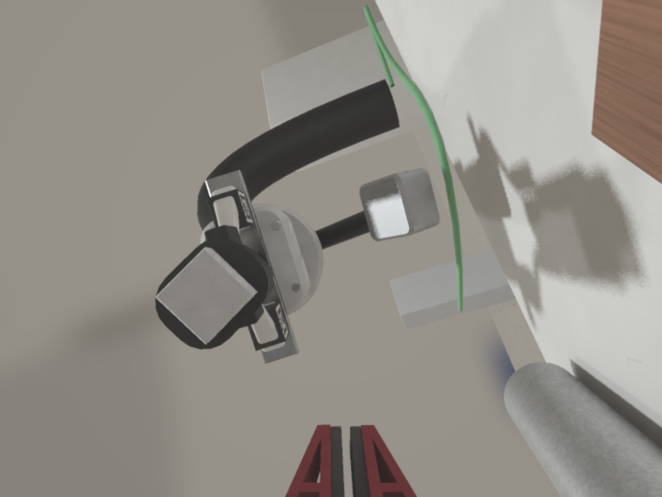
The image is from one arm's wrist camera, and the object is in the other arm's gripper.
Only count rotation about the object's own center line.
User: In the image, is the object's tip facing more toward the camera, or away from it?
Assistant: toward
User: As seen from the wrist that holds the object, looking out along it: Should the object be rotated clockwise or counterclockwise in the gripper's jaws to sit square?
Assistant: counterclockwise
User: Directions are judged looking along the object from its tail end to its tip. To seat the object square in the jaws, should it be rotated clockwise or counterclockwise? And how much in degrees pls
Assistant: 28.3 degrees counterclockwise
